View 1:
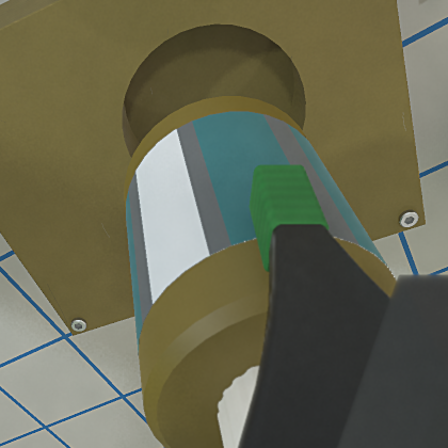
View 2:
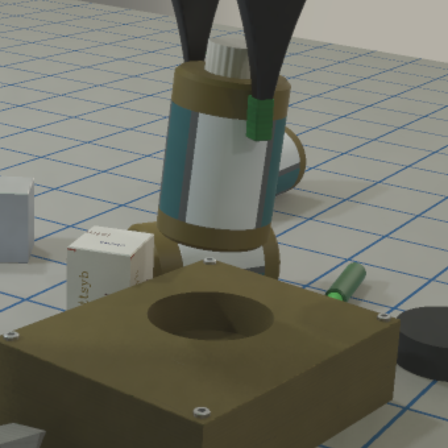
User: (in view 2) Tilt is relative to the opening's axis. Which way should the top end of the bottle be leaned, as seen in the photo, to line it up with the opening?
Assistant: Left
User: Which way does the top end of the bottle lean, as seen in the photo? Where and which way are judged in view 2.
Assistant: Right
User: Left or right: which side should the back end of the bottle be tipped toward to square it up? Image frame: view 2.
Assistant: Left
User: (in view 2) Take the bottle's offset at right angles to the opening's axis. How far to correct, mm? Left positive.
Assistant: -1.1 mm
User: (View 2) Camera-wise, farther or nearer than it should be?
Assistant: Nearer
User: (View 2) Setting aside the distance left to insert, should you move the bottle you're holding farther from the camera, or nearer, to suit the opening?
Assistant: Farther
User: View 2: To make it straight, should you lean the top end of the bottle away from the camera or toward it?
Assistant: toward
